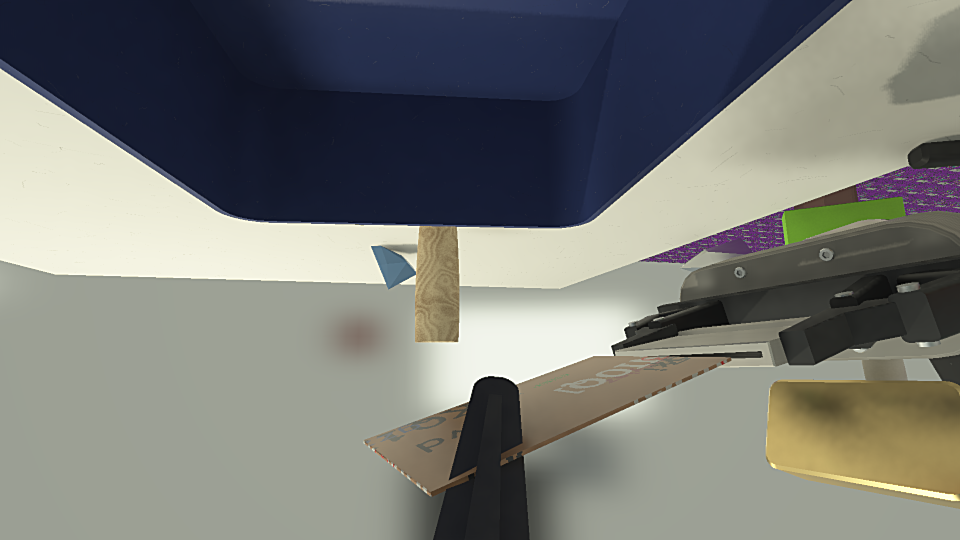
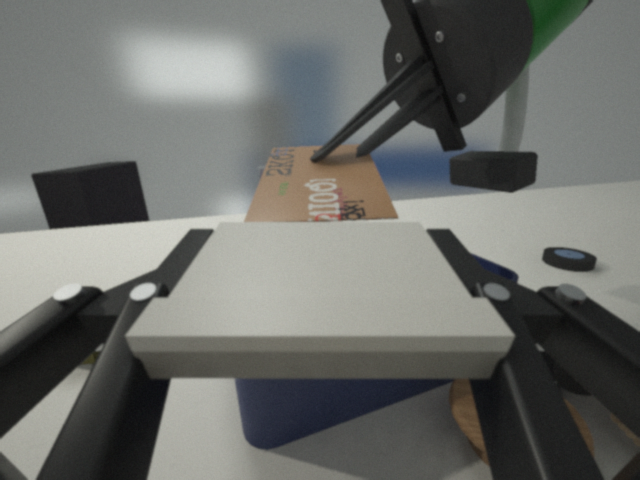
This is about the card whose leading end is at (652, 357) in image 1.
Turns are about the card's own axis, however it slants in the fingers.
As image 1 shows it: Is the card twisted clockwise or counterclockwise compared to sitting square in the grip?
Counterclockwise
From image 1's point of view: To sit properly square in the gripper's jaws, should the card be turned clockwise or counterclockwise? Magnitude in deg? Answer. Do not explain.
30° clockwise
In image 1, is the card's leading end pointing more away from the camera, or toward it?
Away
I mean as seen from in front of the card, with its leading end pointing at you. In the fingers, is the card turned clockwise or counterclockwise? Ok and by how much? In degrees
30° clockwise
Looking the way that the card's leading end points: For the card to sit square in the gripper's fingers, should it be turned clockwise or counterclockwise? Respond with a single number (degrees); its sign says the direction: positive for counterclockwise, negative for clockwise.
-30
